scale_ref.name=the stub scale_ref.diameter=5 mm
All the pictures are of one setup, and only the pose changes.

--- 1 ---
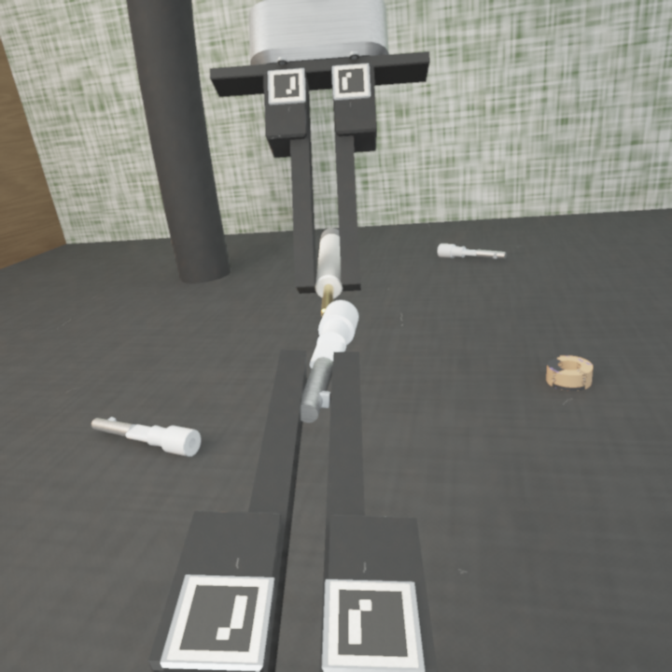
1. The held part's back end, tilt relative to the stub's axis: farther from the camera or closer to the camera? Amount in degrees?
closer, 4°
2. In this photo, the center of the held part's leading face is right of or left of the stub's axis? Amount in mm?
right, 6 mm
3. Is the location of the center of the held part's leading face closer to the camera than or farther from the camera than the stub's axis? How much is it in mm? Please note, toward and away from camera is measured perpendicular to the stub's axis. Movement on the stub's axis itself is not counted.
0 mm
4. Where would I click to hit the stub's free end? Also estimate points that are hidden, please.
(326, 314)
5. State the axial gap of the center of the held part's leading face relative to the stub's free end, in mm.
1 mm

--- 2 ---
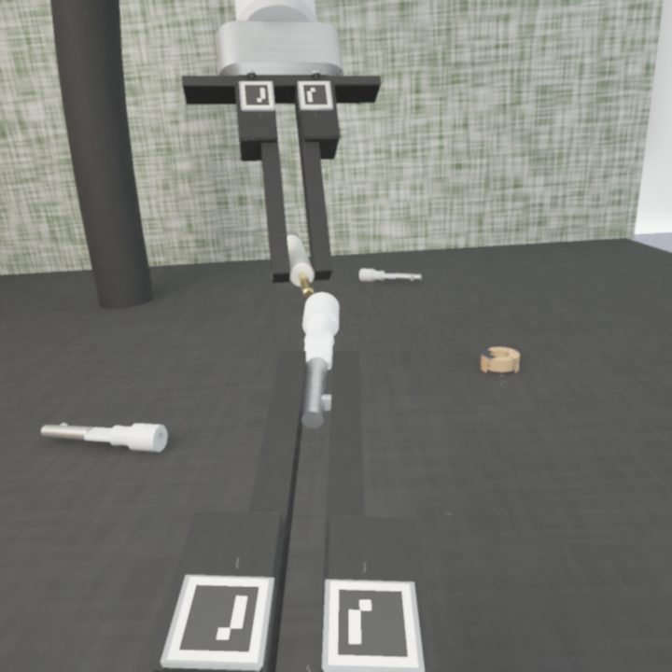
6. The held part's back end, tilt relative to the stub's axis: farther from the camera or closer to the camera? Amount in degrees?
farther, 2°
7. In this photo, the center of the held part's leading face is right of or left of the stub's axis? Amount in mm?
right, 4 mm
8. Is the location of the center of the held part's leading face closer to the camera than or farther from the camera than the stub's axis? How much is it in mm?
closer, 2 mm
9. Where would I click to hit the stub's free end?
(308, 294)
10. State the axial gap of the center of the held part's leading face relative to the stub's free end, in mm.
23 mm
